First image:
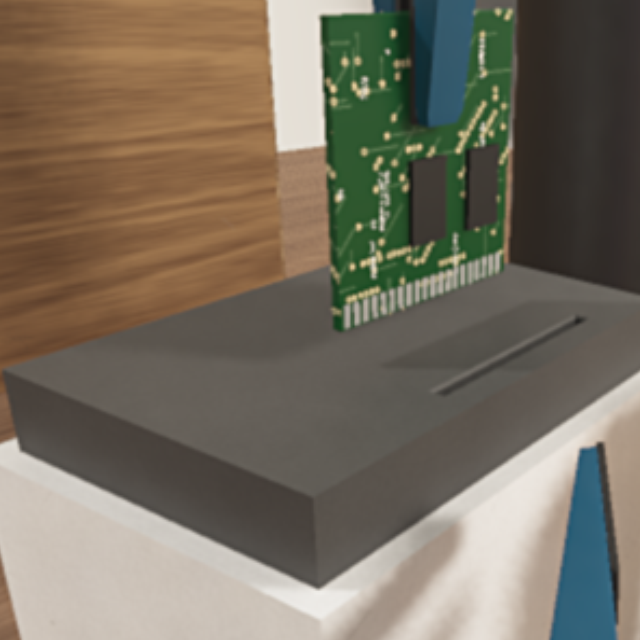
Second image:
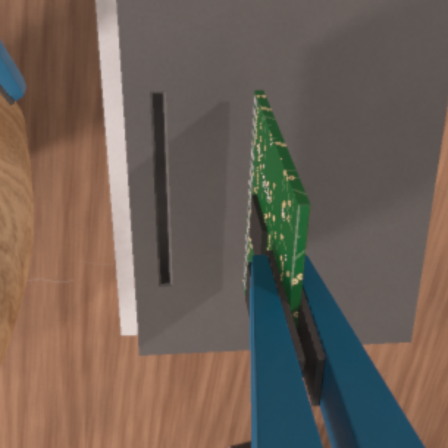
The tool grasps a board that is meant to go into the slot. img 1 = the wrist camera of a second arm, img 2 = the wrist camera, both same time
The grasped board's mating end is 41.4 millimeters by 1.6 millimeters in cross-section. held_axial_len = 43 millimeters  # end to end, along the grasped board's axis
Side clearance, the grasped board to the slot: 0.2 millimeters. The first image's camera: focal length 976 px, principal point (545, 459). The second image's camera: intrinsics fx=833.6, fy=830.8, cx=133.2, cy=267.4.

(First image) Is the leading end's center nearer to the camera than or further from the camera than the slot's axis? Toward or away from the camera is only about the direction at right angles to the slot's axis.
further
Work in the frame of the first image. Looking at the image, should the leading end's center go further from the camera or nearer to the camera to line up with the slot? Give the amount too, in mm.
8.0 mm nearer
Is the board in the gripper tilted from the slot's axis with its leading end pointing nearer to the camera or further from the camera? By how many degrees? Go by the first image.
0 degrees
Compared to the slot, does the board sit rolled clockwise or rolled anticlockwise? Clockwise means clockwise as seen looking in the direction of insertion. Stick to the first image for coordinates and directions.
clockwise
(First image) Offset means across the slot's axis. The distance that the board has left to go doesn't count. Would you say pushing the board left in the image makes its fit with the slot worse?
Yes
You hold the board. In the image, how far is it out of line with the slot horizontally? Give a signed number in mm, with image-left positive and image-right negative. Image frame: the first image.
+15.0 mm
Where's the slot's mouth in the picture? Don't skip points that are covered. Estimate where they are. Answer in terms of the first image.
(516, 351)
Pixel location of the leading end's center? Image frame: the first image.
(426, 298)
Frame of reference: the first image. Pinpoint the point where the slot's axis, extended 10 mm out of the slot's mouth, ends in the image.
(519, 292)
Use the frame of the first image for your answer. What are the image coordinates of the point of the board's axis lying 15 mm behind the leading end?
(426, 207)
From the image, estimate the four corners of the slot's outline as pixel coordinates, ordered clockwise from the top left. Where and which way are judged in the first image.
(433, 390), (575, 316), (585, 318), (444, 394)
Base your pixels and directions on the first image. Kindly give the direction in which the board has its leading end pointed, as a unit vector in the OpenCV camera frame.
[-0.06, 0.88, 0.47]
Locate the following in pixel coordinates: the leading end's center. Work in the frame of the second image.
(252, 195)
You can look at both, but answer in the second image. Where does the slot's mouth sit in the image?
(162, 195)
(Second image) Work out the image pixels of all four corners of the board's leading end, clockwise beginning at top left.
(254, 91), (263, 90), (250, 285), (242, 286)
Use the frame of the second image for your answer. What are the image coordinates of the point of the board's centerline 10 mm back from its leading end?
(259, 220)
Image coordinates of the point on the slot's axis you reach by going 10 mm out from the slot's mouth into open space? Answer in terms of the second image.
(164, 220)
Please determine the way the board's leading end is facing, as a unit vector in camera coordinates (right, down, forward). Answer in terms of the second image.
[-0.01, -0.53, 0.85]
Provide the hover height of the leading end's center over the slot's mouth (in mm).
5.6
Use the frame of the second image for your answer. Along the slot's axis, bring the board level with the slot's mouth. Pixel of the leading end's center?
(248, 182)
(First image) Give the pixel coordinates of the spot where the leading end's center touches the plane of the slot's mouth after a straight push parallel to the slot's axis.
(426, 330)
